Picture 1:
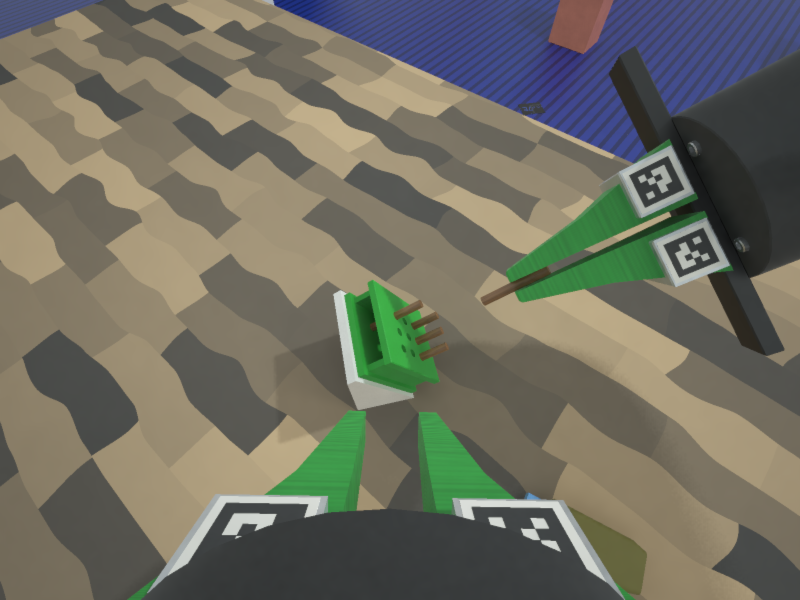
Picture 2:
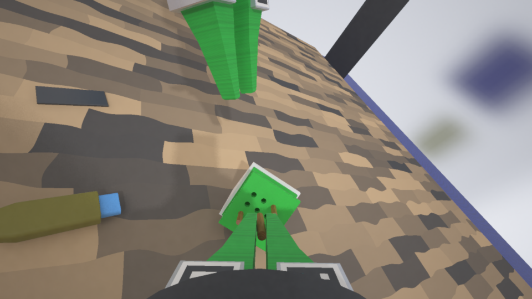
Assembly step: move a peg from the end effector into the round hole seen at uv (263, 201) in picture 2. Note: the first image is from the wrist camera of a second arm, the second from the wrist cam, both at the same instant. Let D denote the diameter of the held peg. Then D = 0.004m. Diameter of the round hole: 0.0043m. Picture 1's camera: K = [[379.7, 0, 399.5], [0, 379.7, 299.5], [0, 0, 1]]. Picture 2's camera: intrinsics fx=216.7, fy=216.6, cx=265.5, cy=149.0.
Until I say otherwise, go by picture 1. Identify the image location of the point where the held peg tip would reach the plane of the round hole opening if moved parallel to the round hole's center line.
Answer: [397, 341]

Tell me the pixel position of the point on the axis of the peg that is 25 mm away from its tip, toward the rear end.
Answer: [538, 274]

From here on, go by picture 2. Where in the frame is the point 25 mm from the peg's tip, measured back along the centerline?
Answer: [261, 232]

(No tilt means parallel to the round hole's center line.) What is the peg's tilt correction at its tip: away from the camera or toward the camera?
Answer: The tip needs 8° toward the camera.

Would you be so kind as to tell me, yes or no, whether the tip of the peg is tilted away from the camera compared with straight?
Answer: Yes

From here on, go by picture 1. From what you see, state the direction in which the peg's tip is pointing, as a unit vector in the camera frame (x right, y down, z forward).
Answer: [-0.76, 0.43, 0.49]

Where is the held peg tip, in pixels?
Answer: [483, 301]

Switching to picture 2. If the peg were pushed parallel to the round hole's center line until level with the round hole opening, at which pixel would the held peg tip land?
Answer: [260, 191]

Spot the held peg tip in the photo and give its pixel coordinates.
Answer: [259, 216]

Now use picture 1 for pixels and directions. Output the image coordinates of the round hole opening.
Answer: [399, 331]

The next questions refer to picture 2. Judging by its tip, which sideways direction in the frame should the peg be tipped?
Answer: Right

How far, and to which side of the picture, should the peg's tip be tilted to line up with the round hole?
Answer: 2° to the right

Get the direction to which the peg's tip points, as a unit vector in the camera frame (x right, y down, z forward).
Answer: [-0.06, 0.02, 1.00]

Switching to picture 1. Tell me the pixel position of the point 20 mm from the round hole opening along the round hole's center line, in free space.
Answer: [435, 314]

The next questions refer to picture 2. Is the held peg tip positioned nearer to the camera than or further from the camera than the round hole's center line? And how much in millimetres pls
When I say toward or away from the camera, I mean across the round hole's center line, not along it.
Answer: nearer, 7.7 mm

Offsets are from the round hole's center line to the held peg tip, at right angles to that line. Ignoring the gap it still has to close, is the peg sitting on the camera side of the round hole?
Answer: Yes

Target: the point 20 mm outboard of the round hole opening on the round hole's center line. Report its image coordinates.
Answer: [263, 211]

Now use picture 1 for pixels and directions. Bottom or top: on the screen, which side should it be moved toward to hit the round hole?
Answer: top

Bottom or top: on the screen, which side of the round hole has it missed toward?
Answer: bottom
